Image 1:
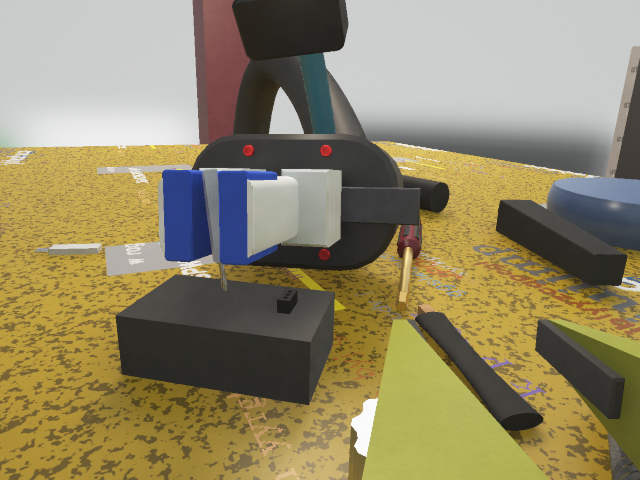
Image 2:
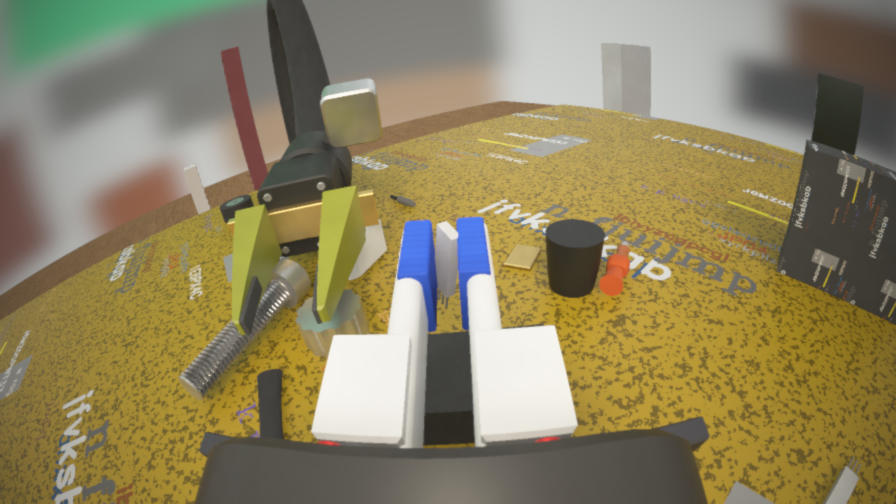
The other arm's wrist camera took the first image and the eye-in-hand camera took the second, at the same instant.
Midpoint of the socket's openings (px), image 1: (287, 294)
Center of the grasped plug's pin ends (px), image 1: (224, 288)
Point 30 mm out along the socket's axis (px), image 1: (288, 205)
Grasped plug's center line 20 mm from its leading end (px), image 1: (215, 219)
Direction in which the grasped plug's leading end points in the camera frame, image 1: [0.12, 0.99, 0.08]
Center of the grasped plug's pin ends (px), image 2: (442, 303)
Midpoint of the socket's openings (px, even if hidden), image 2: (408, 365)
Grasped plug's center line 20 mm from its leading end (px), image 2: (446, 263)
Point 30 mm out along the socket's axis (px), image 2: (389, 295)
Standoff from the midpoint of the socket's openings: 9.1 mm
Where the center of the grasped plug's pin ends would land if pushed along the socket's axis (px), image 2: (445, 322)
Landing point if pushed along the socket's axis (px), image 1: (225, 318)
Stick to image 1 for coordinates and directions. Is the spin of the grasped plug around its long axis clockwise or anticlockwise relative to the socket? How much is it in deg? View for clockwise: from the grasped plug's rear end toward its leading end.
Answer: 32° anticlockwise
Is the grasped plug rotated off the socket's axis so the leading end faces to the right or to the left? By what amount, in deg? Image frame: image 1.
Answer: 7° right
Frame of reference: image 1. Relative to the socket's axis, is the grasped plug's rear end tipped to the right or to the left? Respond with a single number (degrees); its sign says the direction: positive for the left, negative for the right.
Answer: 7
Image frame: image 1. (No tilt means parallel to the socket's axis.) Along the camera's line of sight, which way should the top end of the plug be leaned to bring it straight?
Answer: Toward the camera
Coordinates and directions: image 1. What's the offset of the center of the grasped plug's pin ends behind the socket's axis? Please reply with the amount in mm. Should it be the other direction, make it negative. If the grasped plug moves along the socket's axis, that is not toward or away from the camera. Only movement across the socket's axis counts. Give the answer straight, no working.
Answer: -15.6
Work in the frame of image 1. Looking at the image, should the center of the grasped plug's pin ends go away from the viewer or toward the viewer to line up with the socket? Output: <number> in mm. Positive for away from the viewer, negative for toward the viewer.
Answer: 15.6
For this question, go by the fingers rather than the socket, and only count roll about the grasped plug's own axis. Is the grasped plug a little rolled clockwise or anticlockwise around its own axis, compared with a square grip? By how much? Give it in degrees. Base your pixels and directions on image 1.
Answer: 31° anticlockwise
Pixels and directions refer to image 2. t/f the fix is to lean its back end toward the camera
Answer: false
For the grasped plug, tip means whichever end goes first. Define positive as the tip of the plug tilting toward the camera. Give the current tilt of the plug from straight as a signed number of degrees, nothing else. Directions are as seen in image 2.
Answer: -12
